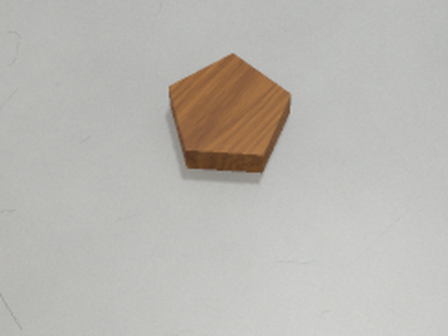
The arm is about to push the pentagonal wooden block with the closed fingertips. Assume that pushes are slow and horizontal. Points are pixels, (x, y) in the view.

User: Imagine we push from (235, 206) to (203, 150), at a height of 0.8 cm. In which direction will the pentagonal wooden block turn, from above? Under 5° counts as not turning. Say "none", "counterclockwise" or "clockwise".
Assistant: clockwise
